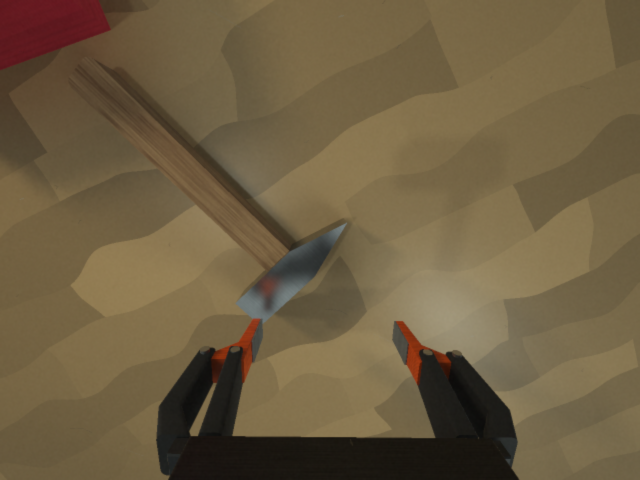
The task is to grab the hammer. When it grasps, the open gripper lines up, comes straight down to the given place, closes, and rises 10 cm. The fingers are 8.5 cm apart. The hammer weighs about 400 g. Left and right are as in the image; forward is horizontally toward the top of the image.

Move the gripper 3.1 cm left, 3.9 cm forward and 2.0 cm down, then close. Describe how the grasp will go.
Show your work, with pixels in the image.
Open fingertips: (220, 260) and (343, 263)
Their height above the table: 2.1 cm
Way in: clear.
The fingers overlap it by 0.3 cm from their tips.
Width at the pads: 3.6 cm
Once gripped, the pads press on it about 5° from head-on.
Weight: about 400 g
Center of mass: (278, 263), 1.7 cm horizontally from the middle of where it's gripped
The pads can hold that.
Answer: It's held firmly, and lifts cleanly.

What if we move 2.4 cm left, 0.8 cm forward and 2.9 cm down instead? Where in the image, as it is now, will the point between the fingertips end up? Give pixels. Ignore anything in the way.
(294, 297)

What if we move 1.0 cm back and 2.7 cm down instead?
(326, 320)

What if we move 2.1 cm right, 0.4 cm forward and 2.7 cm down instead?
(354, 303)

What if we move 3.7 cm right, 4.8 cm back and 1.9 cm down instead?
(374, 370)

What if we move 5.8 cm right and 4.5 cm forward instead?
(422, 262)

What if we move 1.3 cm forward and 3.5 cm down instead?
(326, 289)
